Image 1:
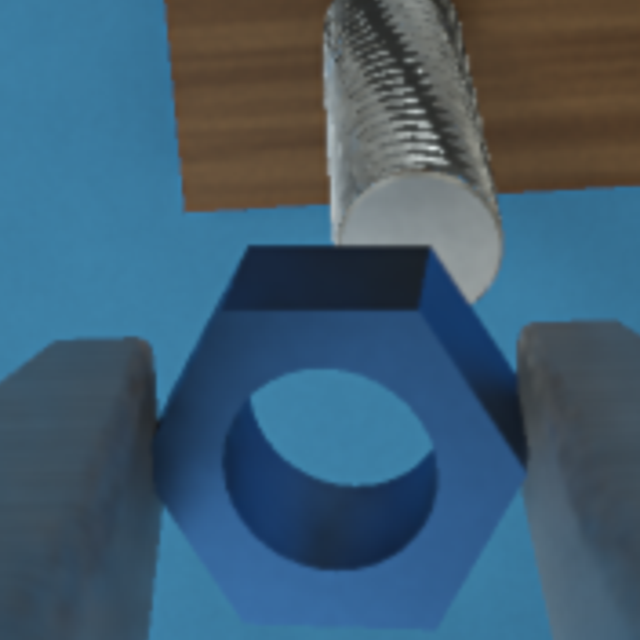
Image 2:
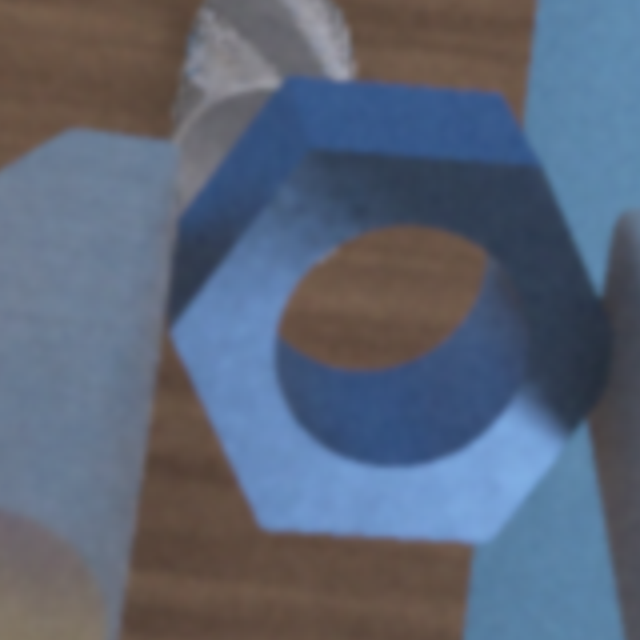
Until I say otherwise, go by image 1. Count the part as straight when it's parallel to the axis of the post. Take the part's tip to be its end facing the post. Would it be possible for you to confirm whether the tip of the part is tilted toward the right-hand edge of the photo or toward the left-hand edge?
It is tilted toward the right-hand edge.
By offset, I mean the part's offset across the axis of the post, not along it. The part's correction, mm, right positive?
4.6 mm
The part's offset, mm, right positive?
-4.6 mm
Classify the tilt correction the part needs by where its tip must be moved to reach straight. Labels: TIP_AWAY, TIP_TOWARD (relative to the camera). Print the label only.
TIP_TOWARD
